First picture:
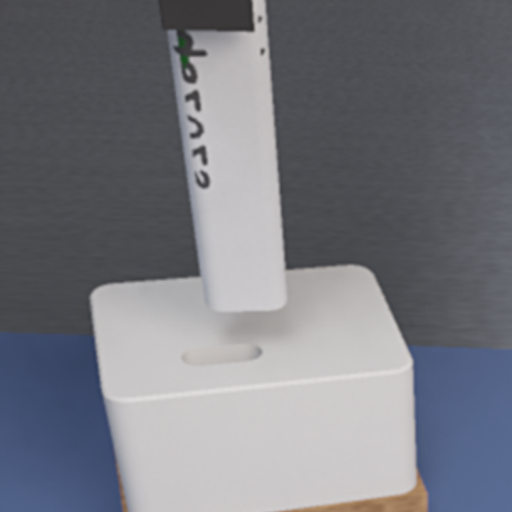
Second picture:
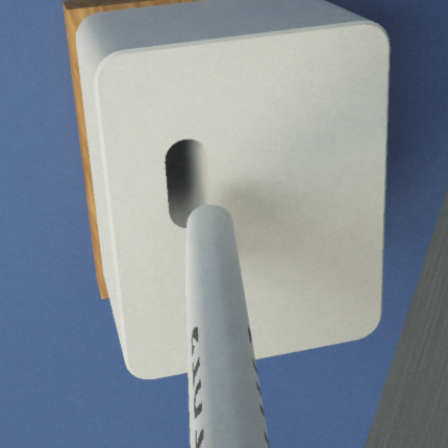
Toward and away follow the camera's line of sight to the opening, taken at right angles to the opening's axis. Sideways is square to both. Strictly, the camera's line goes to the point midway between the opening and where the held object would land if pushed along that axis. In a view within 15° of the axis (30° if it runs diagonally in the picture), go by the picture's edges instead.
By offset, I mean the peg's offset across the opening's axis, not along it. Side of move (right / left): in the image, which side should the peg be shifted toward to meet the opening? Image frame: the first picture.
Left
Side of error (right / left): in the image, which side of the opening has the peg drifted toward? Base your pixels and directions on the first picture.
Right
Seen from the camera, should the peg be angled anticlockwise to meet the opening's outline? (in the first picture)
Yes
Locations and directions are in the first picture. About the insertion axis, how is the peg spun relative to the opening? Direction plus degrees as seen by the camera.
CW 5°
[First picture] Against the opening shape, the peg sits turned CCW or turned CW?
CW
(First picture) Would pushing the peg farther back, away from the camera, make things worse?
Yes
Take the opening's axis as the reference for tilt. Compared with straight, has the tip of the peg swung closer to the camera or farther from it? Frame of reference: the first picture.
farther
